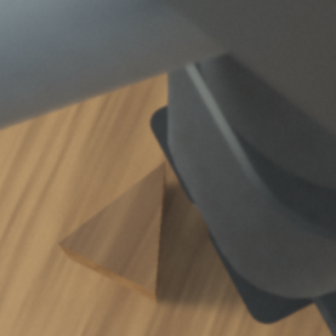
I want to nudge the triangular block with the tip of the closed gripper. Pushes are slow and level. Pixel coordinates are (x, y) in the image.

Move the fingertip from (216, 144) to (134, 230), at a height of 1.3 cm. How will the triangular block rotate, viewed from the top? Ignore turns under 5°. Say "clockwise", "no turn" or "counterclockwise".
counterclockwise
